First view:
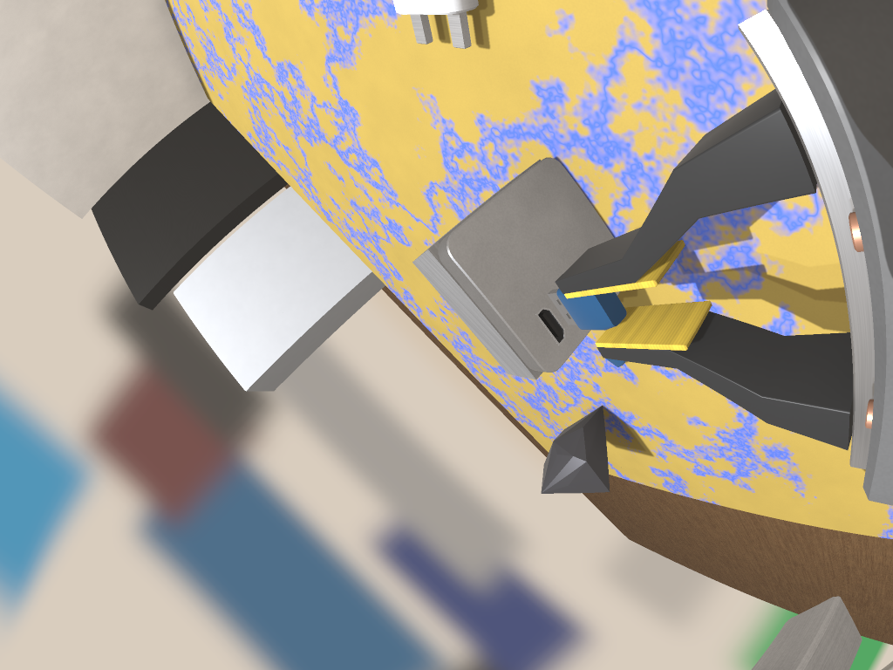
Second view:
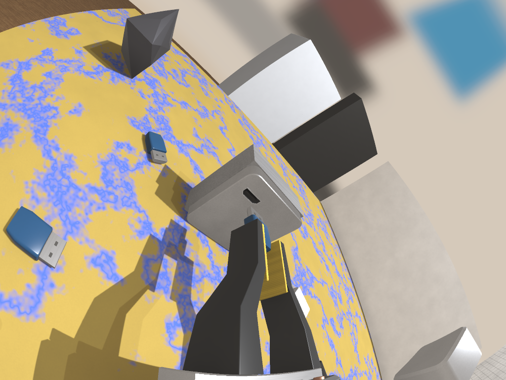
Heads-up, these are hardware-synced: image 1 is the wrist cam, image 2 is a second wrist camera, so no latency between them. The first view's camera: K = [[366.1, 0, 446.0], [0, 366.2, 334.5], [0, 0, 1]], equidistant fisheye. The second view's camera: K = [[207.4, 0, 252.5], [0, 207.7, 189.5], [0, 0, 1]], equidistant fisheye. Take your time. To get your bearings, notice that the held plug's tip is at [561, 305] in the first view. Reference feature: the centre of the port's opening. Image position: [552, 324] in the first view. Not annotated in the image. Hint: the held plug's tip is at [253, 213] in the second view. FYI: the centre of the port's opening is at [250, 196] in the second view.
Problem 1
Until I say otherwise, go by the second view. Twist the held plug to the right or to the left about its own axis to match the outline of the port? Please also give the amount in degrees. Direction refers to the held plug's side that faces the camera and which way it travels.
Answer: left, 2.6°
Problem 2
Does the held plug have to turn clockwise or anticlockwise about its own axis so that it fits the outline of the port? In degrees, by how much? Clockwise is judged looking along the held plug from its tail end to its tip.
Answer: anticlockwise, 2.6°
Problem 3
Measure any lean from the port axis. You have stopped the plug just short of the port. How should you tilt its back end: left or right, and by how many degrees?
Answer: Left, 5.4°
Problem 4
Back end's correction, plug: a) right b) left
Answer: b
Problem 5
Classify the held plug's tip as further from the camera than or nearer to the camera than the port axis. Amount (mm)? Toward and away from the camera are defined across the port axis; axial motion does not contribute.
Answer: further, 6.8 mm
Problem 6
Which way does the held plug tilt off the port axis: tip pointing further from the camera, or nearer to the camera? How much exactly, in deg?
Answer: further, 1.1°
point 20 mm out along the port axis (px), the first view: [586, 323]
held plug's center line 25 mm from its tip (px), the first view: [604, 302]
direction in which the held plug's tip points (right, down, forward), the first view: [-0.24, -0.03, 0.97]
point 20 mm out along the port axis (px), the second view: [251, 218]
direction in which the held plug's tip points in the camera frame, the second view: [-0.13, -0.60, 0.79]
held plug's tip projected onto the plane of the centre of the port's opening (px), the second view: [253, 204]
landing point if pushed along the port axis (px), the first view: [547, 307]
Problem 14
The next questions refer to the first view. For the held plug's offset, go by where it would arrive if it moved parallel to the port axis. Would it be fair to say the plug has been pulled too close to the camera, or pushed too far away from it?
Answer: pulled
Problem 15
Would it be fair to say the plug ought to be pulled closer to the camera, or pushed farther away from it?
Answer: pushed
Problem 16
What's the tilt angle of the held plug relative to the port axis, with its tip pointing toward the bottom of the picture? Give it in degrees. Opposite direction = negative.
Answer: -1.3
